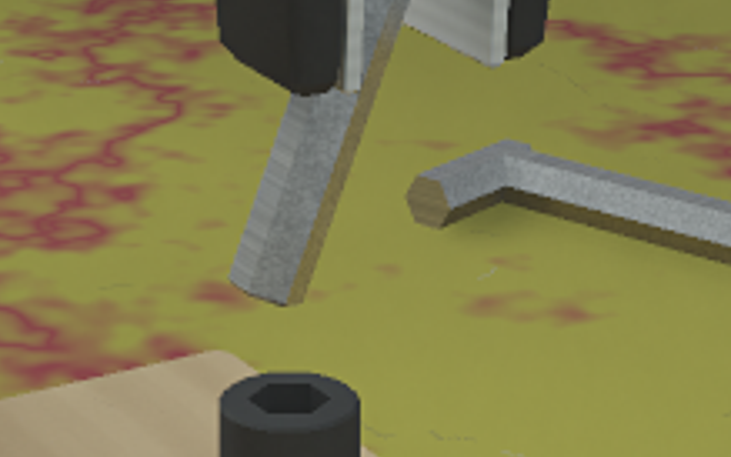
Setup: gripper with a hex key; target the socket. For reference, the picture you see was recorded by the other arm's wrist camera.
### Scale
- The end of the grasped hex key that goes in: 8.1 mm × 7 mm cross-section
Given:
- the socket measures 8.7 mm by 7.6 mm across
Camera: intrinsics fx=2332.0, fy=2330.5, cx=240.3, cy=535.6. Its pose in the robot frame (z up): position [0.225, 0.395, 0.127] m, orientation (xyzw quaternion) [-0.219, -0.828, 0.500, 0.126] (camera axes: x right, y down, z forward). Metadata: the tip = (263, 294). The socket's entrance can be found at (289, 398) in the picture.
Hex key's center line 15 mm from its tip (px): (312, 155)
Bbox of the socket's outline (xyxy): [249, 383, 328, 414]
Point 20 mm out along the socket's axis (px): (289, 216)
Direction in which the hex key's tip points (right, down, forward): [-0.32, 0.90, 0.29]
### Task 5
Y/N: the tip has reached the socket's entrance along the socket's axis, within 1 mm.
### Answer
No
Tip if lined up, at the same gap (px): (289, 300)
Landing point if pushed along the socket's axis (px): (264, 392)
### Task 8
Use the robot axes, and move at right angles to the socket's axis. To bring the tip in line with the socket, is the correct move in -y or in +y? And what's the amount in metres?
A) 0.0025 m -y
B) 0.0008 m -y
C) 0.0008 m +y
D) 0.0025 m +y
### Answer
D
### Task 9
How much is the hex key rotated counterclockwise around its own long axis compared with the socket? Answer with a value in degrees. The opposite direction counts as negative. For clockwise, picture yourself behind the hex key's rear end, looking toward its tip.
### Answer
0
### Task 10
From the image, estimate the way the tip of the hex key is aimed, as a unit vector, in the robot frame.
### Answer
[0.37, -0.02, -0.93]
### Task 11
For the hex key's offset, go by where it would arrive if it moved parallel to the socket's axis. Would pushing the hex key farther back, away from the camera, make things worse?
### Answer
Yes
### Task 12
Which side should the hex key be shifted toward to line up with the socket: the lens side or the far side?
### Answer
the lens side
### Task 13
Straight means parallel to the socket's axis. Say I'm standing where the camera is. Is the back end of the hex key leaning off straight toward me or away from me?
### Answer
Away
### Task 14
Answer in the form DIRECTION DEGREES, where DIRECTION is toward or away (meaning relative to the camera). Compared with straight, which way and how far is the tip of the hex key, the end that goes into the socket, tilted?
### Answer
toward 10
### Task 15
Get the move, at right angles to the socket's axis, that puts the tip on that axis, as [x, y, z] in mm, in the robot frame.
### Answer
[-1.5, 2.5, 0.0]
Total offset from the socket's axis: 0.0030 m
